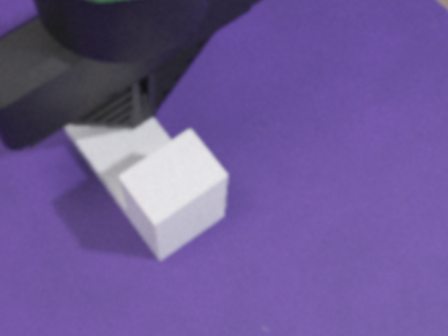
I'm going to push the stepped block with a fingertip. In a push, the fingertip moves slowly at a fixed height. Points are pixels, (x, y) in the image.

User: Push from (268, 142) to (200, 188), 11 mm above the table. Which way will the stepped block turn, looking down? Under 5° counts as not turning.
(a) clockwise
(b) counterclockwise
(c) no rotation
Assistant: a

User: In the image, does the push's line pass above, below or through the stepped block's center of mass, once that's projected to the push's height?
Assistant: Below it

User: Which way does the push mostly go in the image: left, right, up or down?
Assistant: left
